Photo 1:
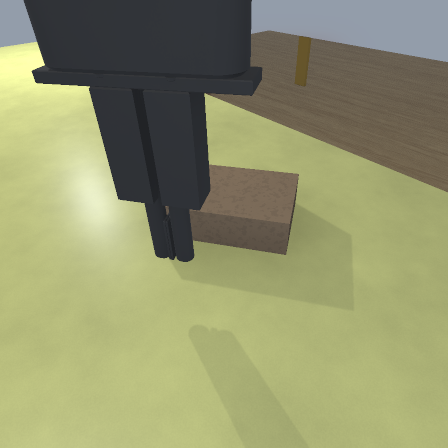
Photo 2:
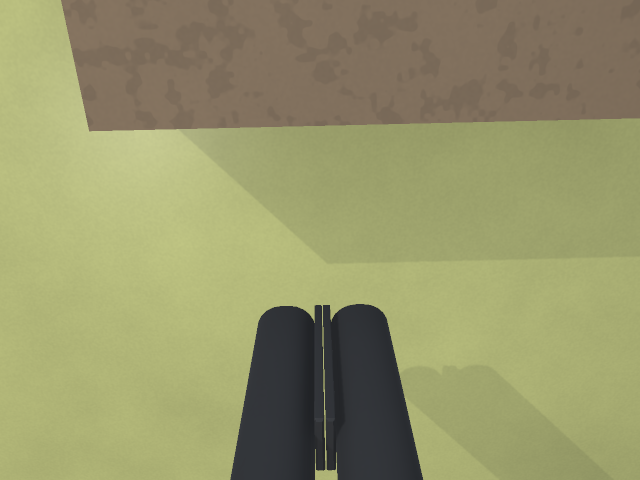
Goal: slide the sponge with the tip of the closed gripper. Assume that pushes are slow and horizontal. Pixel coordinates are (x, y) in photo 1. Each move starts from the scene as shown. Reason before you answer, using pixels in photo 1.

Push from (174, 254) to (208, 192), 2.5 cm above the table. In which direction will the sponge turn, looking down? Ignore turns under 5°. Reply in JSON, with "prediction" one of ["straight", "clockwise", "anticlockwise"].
Center of mass: (228, 203)
Looking along the push, its line passes 1.6 cm left of the center of mass.
Pushing on the left turns it clockwise.
Answer: {"prediction": "clockwise"}

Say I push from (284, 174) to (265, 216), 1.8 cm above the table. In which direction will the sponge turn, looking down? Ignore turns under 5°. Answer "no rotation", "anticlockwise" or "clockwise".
Center of mass: (228, 203)
Looking along the push, its line passes 3.6 cm left of the center of mass.
Pushing on the left turns it clockwise.
Answer: clockwise

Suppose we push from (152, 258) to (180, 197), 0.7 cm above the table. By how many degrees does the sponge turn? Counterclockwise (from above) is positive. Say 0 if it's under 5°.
Center of mass: (228, 203)
Looking along the push, its line passes 4.6 cm left of the center of mass.
Pushing on the left turns it clockwise.
Answer: -36

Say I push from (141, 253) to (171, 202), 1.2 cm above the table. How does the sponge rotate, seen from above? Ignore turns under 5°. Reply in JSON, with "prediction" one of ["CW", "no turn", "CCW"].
Center of mass: (228, 203)
Looking along the push, its line passes 5.0 cm left of the center of mass.
Pushing on the left turns it clockwise.
Answer: {"prediction": "CW"}

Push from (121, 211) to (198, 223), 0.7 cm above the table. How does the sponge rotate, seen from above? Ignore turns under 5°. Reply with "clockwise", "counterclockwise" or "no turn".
Center of mass: (228, 203)
Looking along the push, its line passes 2.1 cm right of the center of mass.
Pushing on the right turns it counterclockwise.
Answer: counterclockwise
